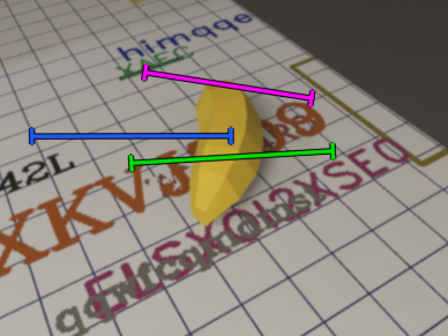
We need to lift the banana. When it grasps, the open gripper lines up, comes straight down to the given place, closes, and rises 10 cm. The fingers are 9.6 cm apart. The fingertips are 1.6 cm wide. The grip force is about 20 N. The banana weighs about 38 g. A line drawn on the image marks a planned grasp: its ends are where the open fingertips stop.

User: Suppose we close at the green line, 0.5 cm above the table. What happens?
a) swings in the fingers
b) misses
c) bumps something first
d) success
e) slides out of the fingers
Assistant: d
